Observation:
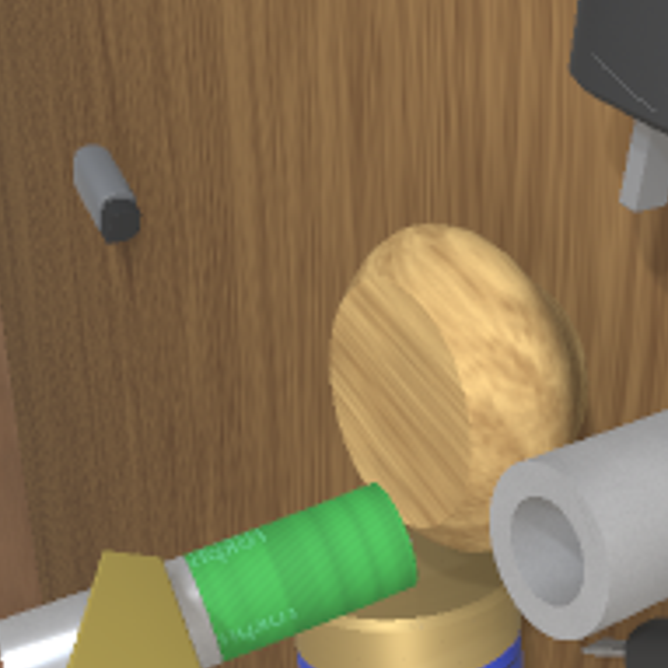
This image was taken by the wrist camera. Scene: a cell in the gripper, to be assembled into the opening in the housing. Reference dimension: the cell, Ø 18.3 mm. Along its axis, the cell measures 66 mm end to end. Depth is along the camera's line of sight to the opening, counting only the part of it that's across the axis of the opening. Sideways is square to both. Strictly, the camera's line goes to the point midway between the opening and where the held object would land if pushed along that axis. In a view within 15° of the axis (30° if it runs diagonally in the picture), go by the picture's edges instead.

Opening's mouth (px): [546, 551]
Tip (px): [395, 534]
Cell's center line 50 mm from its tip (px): [103, 645]
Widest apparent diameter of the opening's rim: 114 px
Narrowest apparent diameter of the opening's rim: 66 px
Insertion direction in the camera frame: [0.93, -0.20, 0.31]
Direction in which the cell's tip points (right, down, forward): [0.94, -0.33, 0.08]
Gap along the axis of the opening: 30.7 mm
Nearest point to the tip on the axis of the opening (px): [404, 606]
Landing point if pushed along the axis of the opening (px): [539, 483]
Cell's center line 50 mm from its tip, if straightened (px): [104, 623]
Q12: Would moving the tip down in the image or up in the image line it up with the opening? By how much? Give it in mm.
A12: Down, 11.8 mm
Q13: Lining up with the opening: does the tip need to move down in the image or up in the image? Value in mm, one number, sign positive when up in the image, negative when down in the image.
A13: -11.8
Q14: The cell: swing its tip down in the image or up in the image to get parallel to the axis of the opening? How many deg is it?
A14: Down, 3°
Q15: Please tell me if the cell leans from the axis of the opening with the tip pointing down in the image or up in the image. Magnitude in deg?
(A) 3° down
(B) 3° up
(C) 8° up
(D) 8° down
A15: B
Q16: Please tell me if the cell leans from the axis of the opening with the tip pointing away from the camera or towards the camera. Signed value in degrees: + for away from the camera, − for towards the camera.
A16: -15
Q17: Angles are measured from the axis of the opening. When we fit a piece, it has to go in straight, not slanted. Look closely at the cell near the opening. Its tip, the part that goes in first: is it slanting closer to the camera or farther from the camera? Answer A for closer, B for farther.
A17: A
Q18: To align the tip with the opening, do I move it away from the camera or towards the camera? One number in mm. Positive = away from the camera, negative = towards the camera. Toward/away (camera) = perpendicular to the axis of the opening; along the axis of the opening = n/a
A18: 5.0
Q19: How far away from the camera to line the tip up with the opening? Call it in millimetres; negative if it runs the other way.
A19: 5.0
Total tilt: 15°
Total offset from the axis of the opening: 12.8 mm
